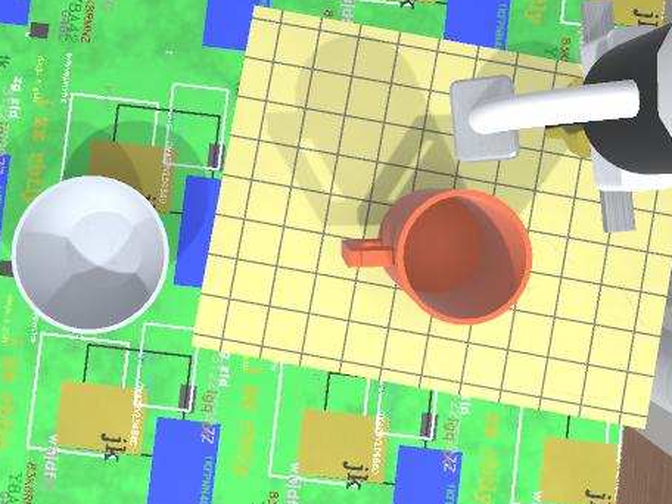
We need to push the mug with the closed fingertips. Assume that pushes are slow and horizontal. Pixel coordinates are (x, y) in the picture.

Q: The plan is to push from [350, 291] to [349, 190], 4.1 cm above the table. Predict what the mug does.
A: It slides, and turns clockwise by about 50° (seen from above).
